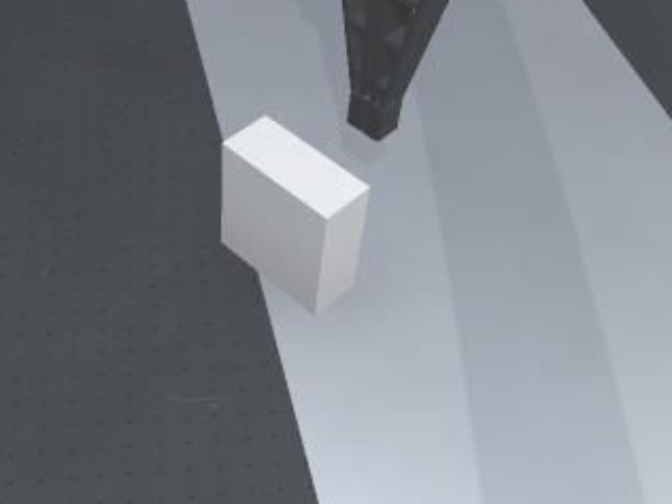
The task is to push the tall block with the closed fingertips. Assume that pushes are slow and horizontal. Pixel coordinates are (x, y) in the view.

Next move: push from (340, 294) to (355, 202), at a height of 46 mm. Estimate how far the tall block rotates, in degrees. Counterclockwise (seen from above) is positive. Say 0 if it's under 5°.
27
